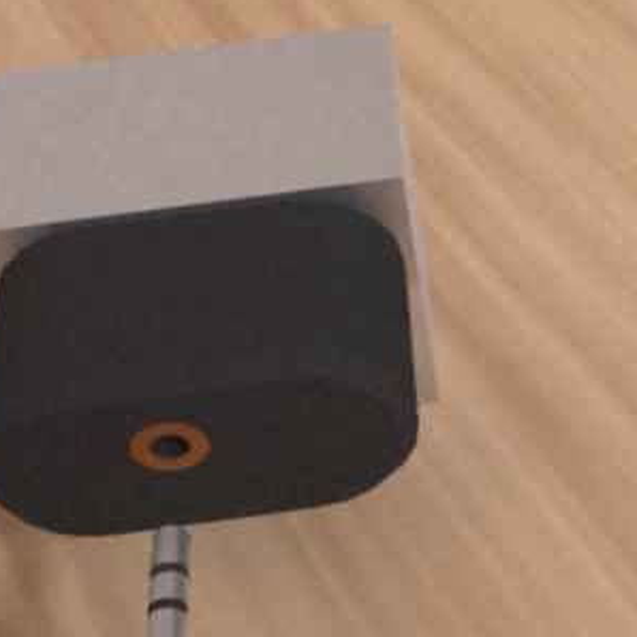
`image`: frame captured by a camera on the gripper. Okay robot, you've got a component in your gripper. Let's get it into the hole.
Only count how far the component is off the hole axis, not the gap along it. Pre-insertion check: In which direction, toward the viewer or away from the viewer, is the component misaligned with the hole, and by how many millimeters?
Away from the viewer, 2.2 mm
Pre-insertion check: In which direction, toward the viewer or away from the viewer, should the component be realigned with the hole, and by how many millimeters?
Toward the viewer, 2.2 mm
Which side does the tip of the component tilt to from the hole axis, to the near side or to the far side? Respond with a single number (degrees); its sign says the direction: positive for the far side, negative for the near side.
2
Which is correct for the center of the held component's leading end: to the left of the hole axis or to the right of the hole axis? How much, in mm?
0.6 mm right
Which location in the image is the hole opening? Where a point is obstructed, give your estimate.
x=170, y=446
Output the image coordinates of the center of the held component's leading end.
x=171, y=532
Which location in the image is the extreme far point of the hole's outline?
x=169, y=458
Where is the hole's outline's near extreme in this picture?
x=170, y=434
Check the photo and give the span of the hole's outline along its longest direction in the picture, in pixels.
42
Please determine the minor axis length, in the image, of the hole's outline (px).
25
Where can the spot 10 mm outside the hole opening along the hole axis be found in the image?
x=164, y=542
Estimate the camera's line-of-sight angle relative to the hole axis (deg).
56
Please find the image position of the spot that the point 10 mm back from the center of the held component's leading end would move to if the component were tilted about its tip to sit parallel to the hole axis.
x=165, y=635
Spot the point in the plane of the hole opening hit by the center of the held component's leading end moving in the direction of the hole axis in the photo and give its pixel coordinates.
x=175, y=460
